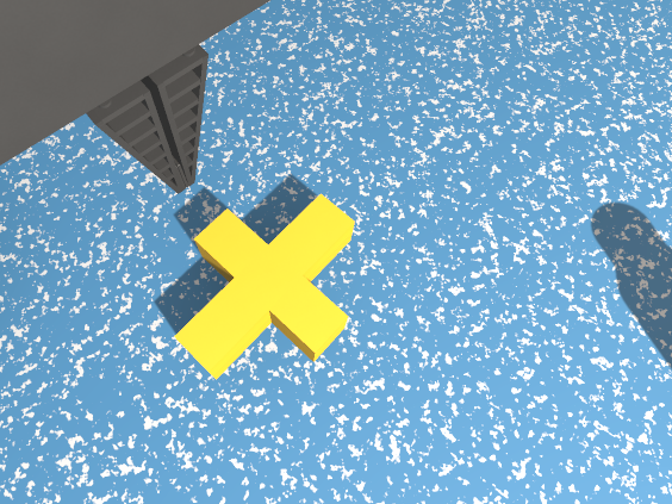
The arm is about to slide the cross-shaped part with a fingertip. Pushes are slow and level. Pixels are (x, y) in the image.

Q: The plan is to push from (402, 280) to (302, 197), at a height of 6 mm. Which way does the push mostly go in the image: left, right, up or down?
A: left

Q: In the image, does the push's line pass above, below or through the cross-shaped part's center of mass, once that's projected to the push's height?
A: Above it

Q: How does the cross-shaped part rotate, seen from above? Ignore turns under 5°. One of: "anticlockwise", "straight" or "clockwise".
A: anticlockwise
